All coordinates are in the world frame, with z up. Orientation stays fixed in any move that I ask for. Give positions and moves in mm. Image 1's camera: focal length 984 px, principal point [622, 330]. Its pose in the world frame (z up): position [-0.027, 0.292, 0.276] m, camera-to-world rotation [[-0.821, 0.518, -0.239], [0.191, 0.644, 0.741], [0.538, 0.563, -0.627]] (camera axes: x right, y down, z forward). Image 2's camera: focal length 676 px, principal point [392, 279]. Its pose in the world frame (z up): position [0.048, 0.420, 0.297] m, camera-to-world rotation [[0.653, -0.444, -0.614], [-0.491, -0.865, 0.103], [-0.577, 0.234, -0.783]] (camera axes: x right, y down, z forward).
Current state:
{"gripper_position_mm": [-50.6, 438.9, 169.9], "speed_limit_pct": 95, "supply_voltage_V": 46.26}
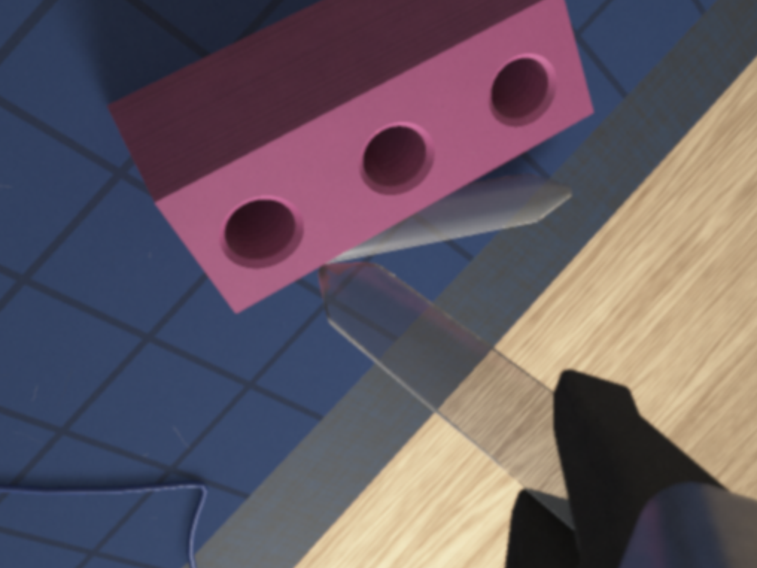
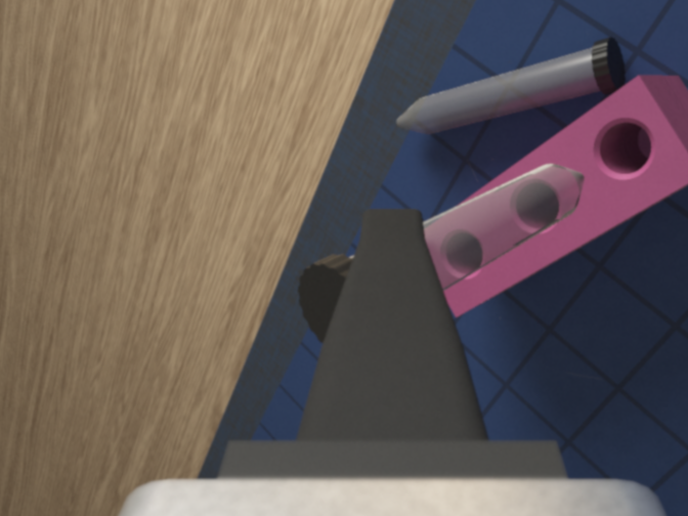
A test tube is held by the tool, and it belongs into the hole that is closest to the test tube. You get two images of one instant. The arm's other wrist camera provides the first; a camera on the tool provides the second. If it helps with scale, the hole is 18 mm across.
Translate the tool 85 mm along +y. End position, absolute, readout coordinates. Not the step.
[-50.6, 523.9, 169.9]

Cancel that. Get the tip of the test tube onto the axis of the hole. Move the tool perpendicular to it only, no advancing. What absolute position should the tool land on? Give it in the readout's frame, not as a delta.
[-42.8, 442.0, 169.9]
